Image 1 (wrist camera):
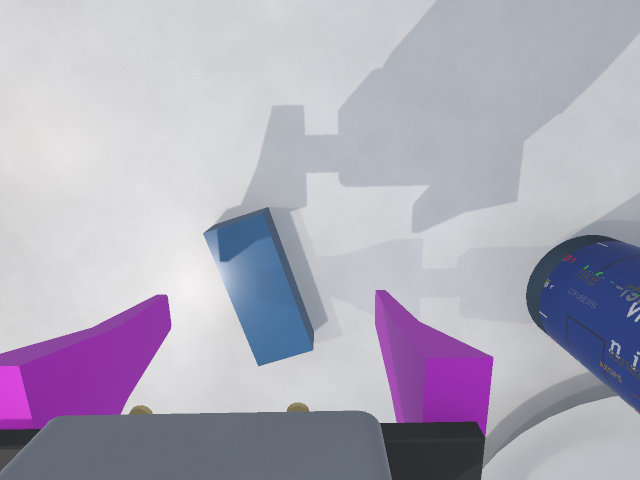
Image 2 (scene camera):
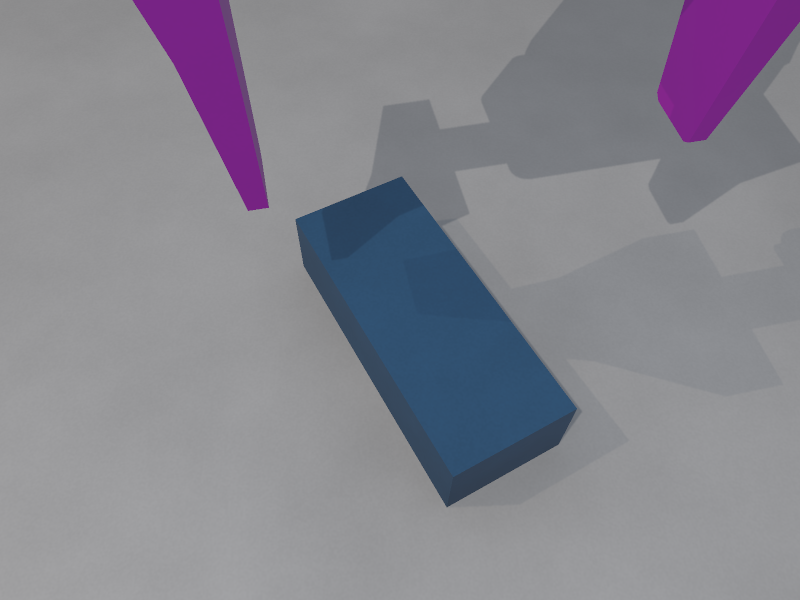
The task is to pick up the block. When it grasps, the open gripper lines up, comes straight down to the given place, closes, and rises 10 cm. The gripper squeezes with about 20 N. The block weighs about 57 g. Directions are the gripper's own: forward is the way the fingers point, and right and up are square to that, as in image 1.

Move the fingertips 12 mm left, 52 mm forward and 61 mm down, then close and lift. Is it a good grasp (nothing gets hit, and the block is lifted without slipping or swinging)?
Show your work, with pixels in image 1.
Open fingertips: (195, 366) and (342, 363)
Their height above the table: 12 mm
Way in: clear.
The fingers overlap it by 10 mm from their tips.
They meet a corner or a slope.
That's too steep for friction to hold.
Answer: No

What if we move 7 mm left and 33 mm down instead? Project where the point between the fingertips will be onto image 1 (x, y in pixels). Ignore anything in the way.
(260, 374)

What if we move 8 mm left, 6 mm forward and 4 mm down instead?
(256, 311)
